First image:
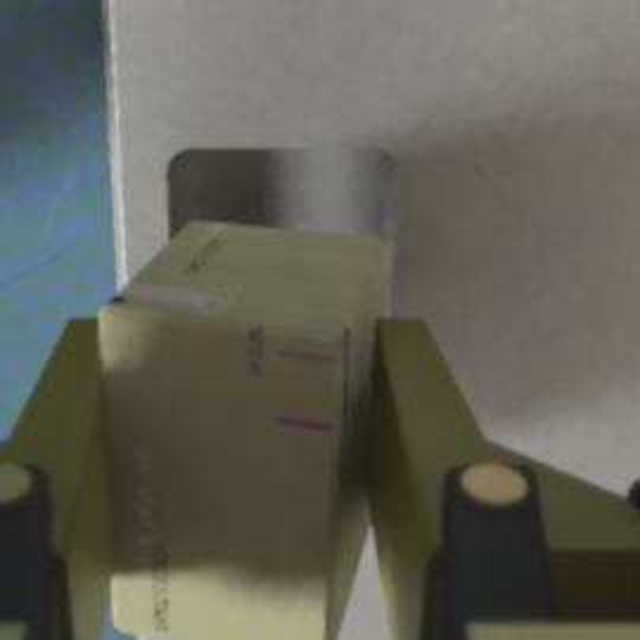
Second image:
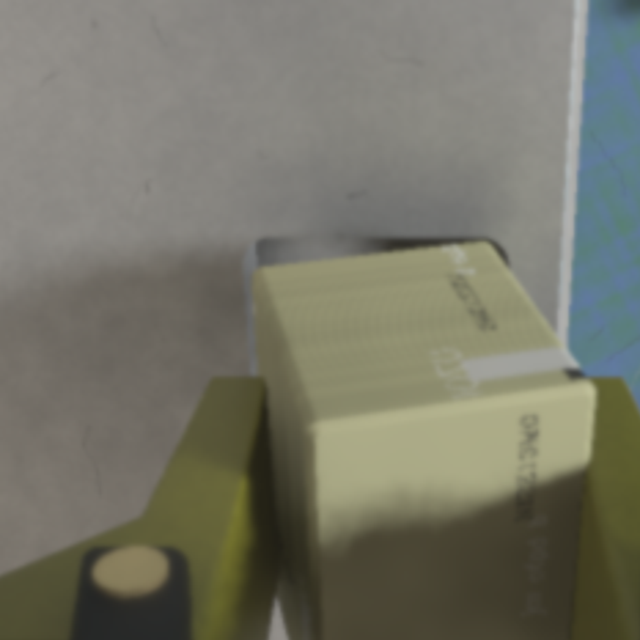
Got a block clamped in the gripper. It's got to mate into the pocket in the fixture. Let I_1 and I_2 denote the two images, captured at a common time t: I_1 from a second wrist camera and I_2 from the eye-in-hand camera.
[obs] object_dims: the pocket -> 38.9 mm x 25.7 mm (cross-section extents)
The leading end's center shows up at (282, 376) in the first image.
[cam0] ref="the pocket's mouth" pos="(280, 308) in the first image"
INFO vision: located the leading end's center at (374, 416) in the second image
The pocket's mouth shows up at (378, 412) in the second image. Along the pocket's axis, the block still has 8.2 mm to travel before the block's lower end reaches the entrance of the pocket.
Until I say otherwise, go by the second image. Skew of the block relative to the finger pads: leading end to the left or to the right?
left
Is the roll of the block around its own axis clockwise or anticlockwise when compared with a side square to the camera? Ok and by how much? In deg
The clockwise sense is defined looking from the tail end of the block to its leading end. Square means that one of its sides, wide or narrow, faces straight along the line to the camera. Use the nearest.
clockwise, 18.8°
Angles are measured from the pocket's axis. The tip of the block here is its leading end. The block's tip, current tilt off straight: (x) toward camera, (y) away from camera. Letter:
x
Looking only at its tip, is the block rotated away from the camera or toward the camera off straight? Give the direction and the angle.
Toward the camera, 2.1°
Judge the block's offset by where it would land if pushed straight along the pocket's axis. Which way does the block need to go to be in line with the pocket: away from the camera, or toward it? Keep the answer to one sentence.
It needs to go away from the camera.
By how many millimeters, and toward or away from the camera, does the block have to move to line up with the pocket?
4.4 mm away from the camera.
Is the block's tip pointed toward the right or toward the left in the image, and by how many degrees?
Toward the left, 15.4°
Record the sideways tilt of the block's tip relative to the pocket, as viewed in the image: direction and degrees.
Left, 15.4°
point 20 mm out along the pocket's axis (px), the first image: (286, 396)
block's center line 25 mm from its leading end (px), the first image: (218, 495)
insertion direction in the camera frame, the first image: [0.00, -0.42, 0.91]
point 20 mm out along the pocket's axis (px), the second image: (372, 528)
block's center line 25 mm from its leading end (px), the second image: (449, 588)
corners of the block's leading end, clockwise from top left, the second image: (256, 270), (484, 244), (473, 538), (276, 572)
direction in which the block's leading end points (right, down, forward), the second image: [-0.26, -0.49, 0.83]
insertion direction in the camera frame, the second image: [0.00, -0.46, 0.89]
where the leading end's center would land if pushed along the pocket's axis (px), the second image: (377, 374)
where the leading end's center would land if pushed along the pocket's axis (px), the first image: (280, 342)
